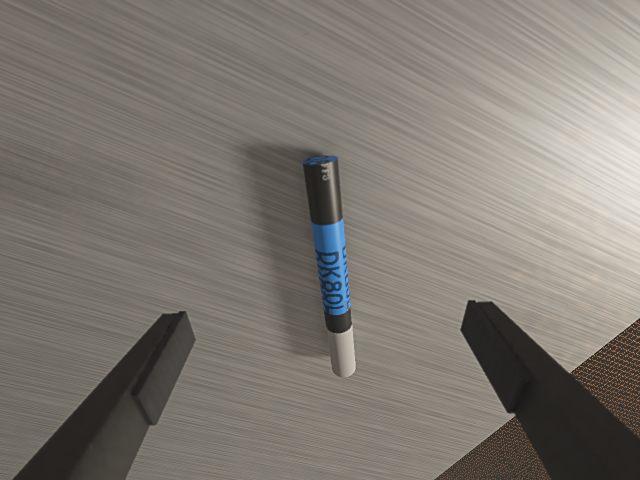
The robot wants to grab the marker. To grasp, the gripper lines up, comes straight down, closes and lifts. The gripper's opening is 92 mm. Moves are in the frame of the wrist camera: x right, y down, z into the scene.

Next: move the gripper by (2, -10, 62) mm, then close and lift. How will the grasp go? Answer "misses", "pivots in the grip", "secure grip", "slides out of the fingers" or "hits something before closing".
secure grip

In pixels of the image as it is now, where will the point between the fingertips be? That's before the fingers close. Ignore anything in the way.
(327, 271)

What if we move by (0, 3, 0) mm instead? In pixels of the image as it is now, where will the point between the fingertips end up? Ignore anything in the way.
(326, 327)

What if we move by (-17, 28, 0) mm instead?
(276, 403)
